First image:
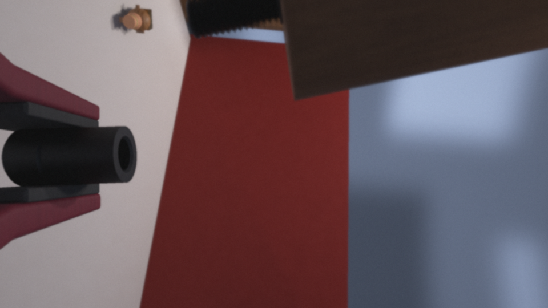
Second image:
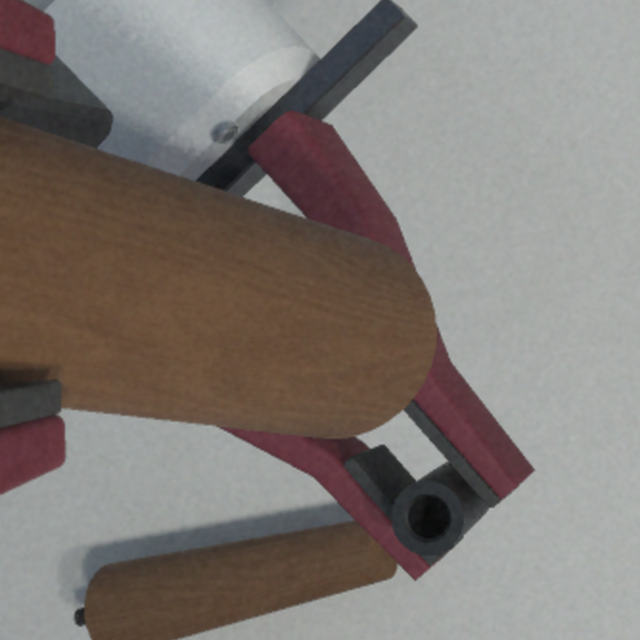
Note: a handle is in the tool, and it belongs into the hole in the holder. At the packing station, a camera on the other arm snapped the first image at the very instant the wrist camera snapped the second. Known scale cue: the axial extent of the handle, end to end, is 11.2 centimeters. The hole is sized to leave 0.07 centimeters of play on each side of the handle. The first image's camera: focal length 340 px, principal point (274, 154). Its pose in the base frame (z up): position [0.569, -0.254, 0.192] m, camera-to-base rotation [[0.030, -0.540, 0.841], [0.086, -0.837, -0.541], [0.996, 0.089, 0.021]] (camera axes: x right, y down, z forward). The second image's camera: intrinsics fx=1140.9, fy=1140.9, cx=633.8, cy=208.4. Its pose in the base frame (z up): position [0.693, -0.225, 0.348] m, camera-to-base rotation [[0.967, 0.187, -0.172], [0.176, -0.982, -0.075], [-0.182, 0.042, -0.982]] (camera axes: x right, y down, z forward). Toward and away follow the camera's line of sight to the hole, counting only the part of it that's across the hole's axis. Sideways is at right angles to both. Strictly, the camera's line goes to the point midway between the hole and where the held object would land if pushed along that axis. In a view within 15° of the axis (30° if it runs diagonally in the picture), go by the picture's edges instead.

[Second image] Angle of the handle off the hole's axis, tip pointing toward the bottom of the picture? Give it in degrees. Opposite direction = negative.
7

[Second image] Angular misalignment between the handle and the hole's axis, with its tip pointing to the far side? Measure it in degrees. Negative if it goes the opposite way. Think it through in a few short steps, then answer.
Tip at (367, 342)
50 mm back along its center line: (232, 312)
If it were straight, that would be at (223, 371)
The difference has a component of 30.7 px to the near side
At about 8.41 px/mm, that's 30.7 / 8.41 = 3.7 mm
Its tail end leans asin(3.7 / 50) = 4° that way, so its tip points to the far side
Answer: 4

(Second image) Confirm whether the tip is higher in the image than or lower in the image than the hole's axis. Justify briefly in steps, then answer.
Tip at (367, 342), hole at (427, 518)
Gap along the axis ≈ 21.4 mm
Pushed straight in, it lands at (407, 334)
Its miss has a component of 174.7 px toward the top of the picture
Scale that way ≈ 5.69 px/mm
Offset = 174.7 / 5.69 = 30.7 mm
Answer: Higher
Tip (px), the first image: (192, 19)
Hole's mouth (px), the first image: (126, 154)
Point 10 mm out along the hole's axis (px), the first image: (169, 152)
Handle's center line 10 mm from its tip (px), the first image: (254, 8)
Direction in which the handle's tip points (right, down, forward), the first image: [-0.99, 0.14, 0.06]
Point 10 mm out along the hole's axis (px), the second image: (410, 531)
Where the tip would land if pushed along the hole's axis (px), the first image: (54, 23)

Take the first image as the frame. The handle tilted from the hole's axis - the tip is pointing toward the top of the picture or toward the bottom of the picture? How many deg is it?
Down, 7°
